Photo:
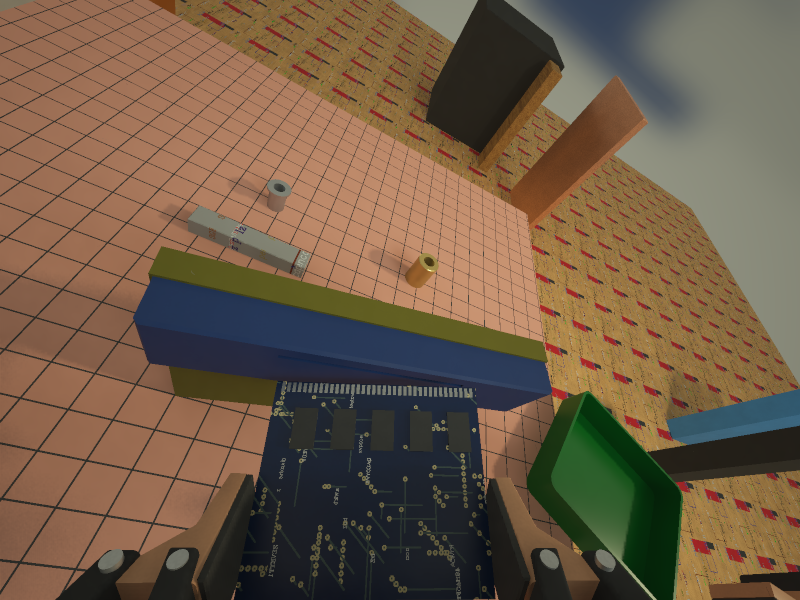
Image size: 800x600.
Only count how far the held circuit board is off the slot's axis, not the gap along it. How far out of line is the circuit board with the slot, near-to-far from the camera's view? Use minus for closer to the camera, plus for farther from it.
+2 mm
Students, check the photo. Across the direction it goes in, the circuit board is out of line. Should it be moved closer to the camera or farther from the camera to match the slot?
Closer
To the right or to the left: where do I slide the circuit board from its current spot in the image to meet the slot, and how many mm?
To the right, 1 mm
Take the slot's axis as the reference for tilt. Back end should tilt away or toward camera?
toward
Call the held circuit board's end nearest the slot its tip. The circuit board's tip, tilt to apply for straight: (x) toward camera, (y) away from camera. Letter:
y
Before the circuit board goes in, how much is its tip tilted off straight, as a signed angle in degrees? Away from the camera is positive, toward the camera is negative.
-3°
